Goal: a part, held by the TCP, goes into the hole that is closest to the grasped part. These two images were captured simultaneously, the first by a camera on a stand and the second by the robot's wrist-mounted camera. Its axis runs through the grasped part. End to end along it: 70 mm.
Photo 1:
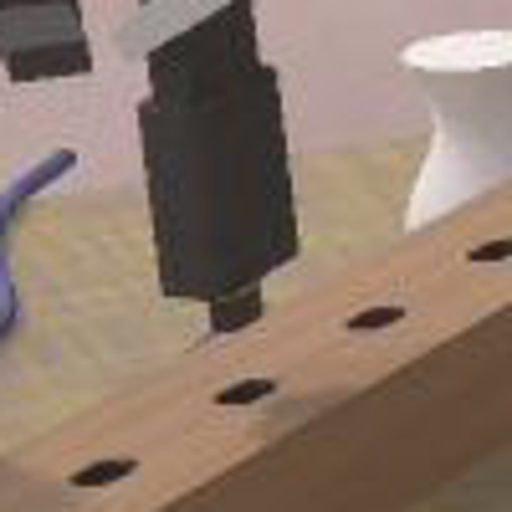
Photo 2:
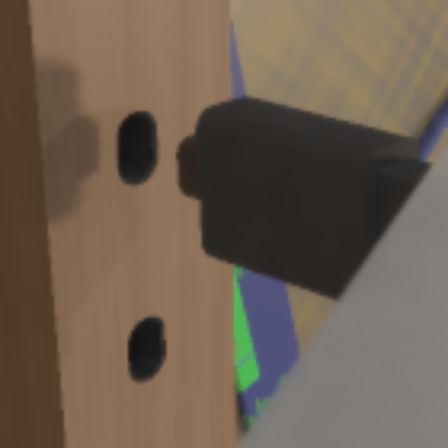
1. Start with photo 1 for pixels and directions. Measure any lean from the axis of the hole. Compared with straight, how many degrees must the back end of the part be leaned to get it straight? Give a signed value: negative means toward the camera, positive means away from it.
+2.2°
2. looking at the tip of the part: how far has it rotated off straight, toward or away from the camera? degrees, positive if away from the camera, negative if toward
+2.2°
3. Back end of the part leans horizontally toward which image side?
Left
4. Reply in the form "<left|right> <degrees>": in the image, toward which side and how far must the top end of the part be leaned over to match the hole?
right 1.6
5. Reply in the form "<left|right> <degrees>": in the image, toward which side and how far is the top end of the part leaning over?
left 1.6
